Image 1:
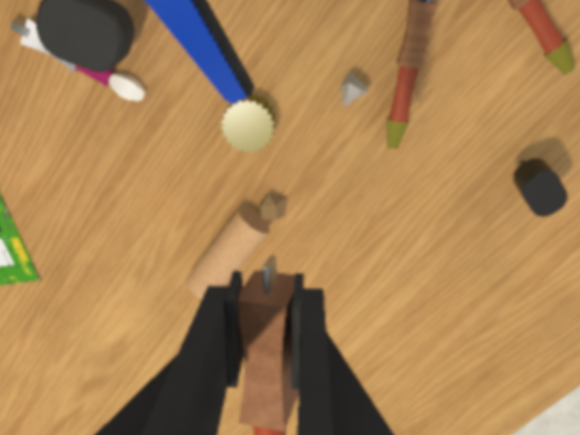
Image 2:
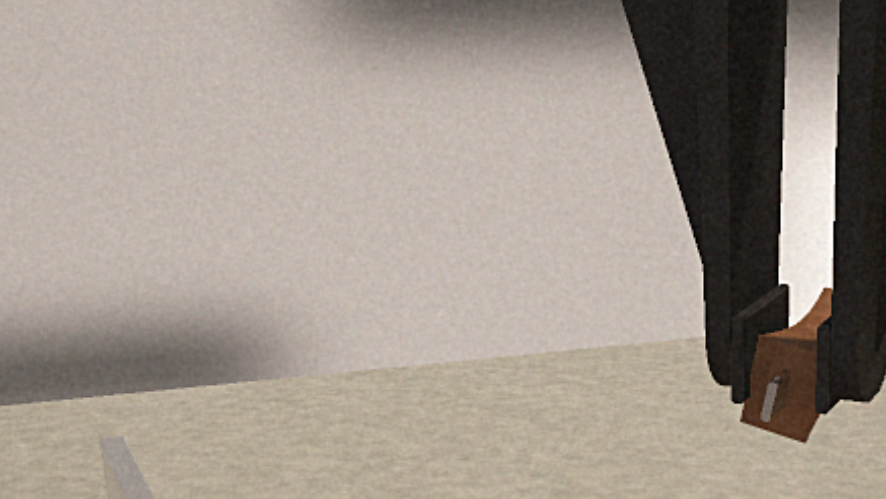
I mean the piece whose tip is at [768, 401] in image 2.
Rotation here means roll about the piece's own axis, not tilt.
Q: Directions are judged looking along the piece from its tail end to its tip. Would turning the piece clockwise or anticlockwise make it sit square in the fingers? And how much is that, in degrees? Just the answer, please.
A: 11.6° clockwise

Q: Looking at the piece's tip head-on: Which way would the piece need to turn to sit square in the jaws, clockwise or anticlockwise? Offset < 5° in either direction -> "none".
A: Anticlockwise

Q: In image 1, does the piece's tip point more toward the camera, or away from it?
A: Toward
